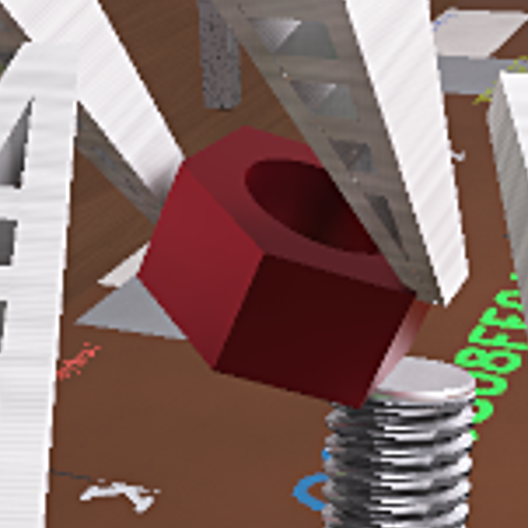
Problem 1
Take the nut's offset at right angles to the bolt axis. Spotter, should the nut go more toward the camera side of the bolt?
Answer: No
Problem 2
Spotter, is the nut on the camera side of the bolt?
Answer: Yes
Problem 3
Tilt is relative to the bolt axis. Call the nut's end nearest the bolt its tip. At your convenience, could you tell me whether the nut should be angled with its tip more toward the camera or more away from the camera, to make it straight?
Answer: Toward
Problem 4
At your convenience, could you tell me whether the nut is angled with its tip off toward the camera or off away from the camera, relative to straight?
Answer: Away
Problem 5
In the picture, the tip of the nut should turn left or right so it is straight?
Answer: right
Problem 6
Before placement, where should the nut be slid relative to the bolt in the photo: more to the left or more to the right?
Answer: It should be slid more to the right.
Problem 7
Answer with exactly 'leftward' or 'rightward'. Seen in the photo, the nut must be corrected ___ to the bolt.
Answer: rightward
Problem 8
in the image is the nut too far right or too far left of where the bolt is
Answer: too far left
